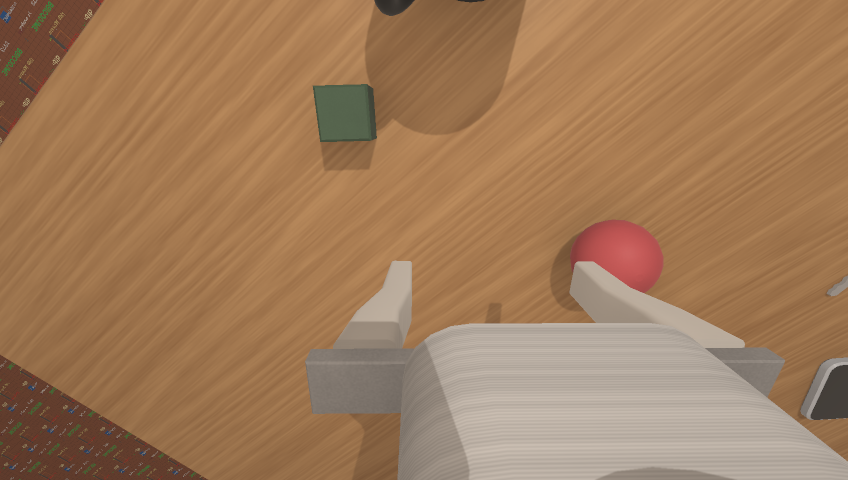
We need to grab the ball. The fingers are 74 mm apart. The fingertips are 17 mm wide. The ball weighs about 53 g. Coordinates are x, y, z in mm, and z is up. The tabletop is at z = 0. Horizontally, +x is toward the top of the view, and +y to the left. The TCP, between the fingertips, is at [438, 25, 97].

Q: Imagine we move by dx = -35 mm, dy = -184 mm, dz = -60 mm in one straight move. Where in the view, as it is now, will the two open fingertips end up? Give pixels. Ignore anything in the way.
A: [684, 280] and [790, 281]

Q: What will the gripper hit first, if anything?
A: The ball

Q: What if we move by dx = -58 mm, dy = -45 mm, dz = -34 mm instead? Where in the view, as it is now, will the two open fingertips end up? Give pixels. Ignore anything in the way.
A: [487, 335] and [604, 335]

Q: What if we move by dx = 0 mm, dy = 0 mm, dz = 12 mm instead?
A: [411, 291] and [584, 291]
